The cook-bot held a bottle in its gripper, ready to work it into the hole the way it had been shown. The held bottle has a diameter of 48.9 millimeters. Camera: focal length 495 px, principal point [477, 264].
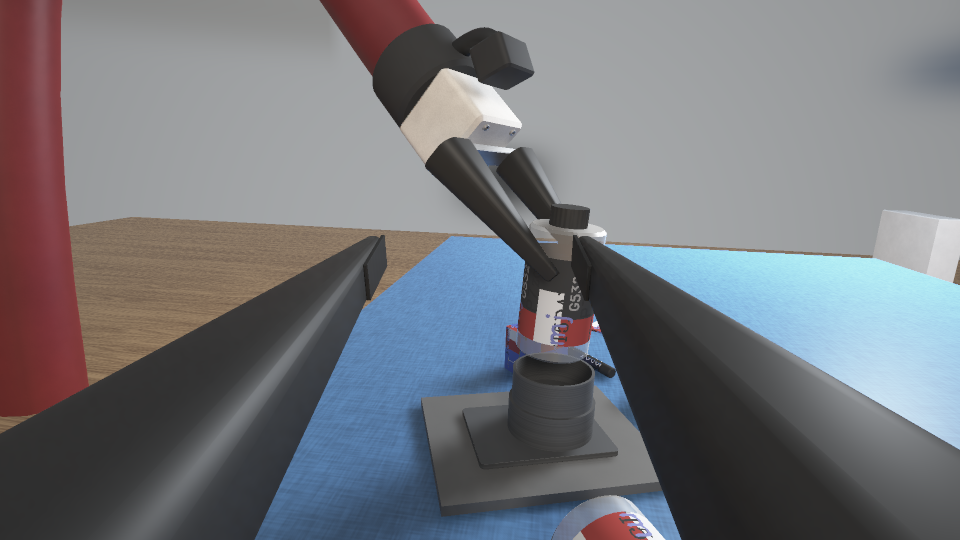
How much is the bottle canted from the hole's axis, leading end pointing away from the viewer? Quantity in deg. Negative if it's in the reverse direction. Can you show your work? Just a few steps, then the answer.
If it were straight, the bottle would be seen about 68° from end-on
It's seen about 67° from end-on
Its back end leans 68 - 67 = 1° toward the viewer, so its leading end points away from the viewer
=> 1
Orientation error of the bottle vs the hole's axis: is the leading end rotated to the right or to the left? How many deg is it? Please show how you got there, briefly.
Leading end at [551, 348]
50 mm back along its center line: [560, 278]
If it were straight, that would be at [555, 277]
The difference has a component of 5.0 px to the right
At about 1.54 px/mm, that's 5.0 / 1.54 = 3.2 mm
Its back end leans asin(3.2 / 50) = 4° that way, so its leading end points to the left
=> 4 deg left
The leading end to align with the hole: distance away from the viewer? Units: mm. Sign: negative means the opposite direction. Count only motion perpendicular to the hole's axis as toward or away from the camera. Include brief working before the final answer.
Leading end at [551, 348], hole at [553, 368]
Gap along the axis ≈ 13.8 mm
Pushed straight in, it lands at [549, 367]
Its miss has a component of 0.4 px away from the viewer
Scale that way ≈ 0.61 px/mm
Offset = 0.4 / 0.61 = 0.7 mm
=> -0.7
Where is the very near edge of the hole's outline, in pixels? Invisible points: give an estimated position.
[552, 385]
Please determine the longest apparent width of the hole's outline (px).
76
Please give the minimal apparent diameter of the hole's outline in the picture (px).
31
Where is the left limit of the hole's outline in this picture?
[516, 364]
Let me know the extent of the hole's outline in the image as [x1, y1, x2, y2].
[516, 353, 592, 385]
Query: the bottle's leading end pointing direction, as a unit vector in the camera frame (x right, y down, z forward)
[-0.09, 0.96, 0.26]
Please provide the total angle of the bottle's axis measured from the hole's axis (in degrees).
4
